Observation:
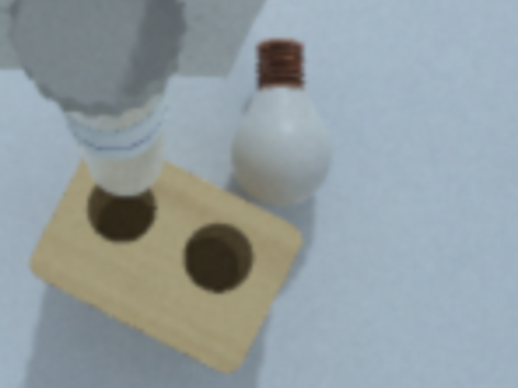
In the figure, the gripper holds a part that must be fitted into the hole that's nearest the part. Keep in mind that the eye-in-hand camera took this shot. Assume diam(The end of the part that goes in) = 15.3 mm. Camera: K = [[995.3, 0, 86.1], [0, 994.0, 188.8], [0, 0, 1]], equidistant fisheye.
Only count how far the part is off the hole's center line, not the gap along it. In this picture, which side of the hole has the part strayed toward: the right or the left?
It has strayed toward the right.
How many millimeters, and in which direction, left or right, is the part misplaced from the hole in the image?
2.2 mm, right
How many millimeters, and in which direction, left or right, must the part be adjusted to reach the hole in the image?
2.2 mm, left
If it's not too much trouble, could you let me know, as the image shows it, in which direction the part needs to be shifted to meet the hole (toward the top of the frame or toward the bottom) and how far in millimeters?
Toward the bottom of the frame, 5.9 mm
